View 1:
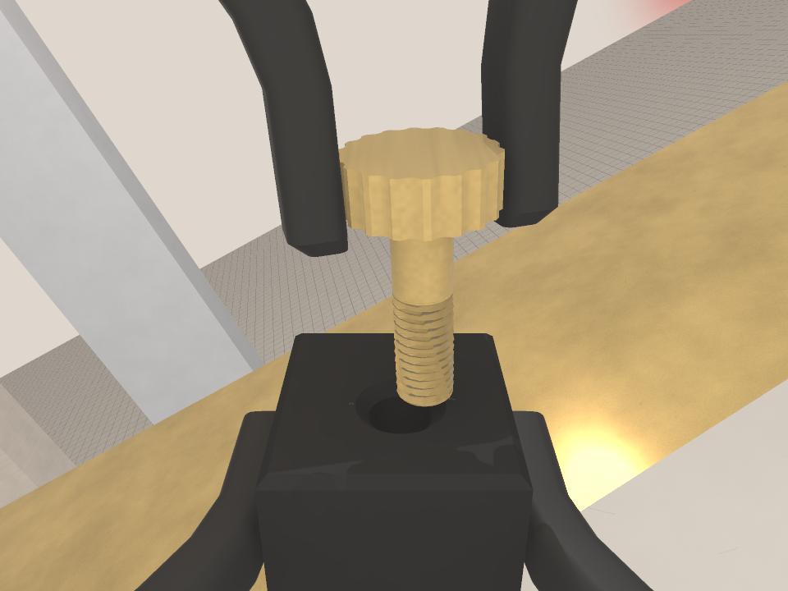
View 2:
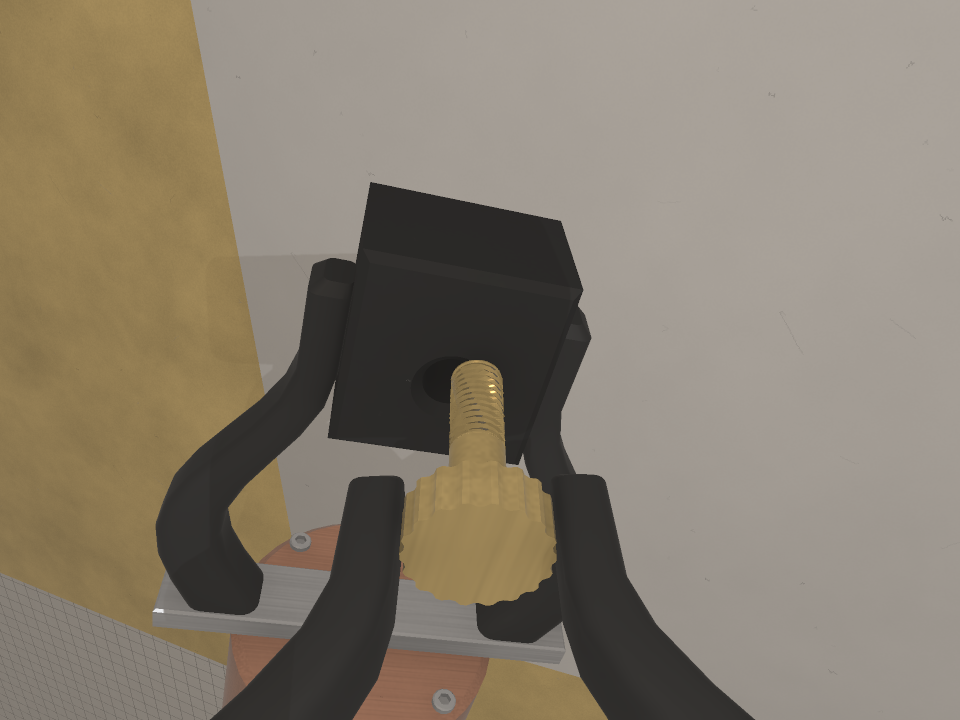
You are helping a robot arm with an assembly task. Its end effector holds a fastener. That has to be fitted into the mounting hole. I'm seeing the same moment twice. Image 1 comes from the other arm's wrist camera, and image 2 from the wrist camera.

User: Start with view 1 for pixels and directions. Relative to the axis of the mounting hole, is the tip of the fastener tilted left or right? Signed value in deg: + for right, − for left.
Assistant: +2
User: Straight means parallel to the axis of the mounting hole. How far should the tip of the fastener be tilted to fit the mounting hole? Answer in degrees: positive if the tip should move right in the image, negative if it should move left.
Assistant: -2°
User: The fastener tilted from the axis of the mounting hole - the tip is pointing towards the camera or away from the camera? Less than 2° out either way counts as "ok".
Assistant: Away
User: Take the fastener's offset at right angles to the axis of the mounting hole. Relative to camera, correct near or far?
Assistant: Near
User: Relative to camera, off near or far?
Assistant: Far
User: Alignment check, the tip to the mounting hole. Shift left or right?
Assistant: Left
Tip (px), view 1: (425, 389)
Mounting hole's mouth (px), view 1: (400, 404)
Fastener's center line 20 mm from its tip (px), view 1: (421, 260)
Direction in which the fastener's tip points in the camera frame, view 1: [0.04, 0.87, 0.49]
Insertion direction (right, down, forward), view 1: [0.00, 0.89, 0.45]
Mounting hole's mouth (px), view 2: (450, 388)
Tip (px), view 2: (476, 378)
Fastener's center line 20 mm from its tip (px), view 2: (477, 473)
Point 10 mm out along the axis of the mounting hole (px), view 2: (452, 430)
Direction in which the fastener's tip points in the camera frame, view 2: [-0.01, -0.61, 0.79]
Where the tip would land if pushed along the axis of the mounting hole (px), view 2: (476, 377)
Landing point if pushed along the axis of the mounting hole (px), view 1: (425, 392)
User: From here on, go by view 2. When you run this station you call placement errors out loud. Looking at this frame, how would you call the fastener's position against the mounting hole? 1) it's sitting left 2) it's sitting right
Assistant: 2
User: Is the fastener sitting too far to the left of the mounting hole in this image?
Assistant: No
